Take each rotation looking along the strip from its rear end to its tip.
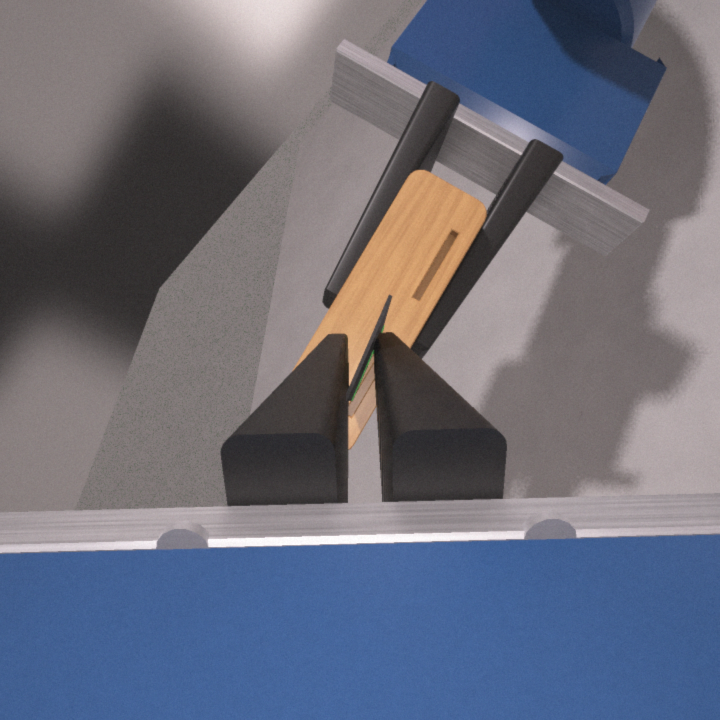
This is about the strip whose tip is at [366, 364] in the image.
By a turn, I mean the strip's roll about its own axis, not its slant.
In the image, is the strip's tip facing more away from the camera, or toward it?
Away
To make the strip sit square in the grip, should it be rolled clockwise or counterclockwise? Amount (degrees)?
Counterclockwise, 25°
